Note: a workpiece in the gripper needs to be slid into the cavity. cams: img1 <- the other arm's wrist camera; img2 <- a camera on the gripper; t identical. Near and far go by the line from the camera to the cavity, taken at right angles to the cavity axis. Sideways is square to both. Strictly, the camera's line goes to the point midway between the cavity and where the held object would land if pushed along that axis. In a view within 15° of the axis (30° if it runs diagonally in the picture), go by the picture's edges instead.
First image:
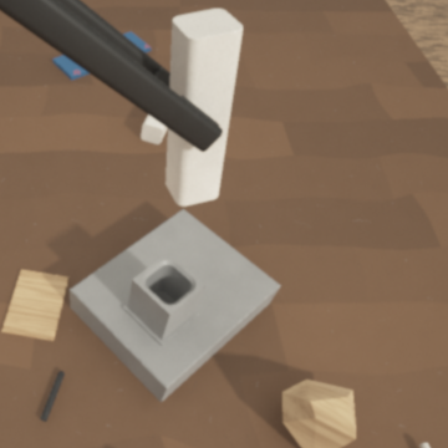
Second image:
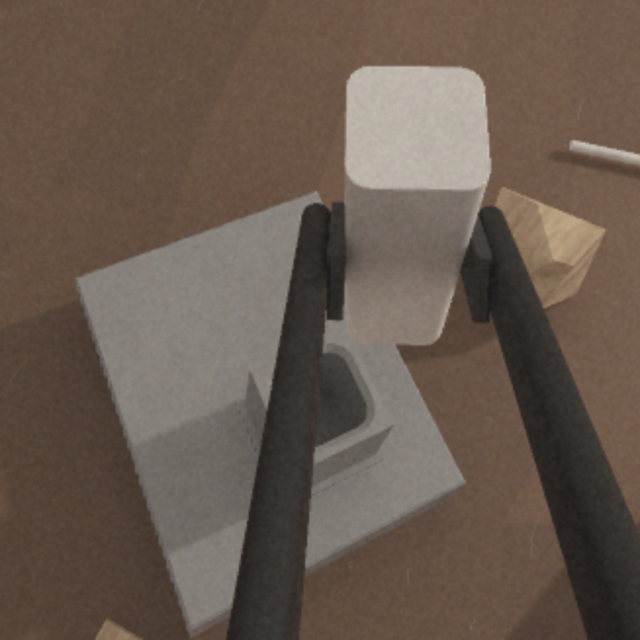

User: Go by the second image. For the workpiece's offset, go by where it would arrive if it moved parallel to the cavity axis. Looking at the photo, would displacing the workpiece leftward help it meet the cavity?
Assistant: Yes
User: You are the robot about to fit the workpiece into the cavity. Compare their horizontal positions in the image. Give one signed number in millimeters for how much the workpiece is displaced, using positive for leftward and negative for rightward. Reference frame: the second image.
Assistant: -6.6 mm
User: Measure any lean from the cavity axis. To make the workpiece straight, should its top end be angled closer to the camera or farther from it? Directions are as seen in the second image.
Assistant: It should be angled farther from the camera.
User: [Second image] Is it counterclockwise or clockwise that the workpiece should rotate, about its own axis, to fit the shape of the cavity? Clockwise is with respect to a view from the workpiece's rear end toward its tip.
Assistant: counterclockwise
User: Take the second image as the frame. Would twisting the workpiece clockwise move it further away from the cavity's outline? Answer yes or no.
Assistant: Yes
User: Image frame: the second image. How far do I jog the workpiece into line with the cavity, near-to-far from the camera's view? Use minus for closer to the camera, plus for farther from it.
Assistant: +3.3 mm
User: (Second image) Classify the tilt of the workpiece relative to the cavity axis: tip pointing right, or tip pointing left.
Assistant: right
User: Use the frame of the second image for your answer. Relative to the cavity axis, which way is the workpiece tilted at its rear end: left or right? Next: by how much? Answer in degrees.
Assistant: left, 6°
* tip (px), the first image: [191, 189]
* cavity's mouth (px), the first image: [169, 282]
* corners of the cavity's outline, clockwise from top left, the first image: [141, 280], [168, 259], [196, 284], [169, 305]
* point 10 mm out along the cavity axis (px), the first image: [172, 272]
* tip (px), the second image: [393, 297]
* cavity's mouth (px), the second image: [321, 396]
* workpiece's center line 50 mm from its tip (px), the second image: [408, 183]
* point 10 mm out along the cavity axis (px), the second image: [325, 384]
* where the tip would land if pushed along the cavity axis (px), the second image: [339, 418]
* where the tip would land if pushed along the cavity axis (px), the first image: [162, 291]
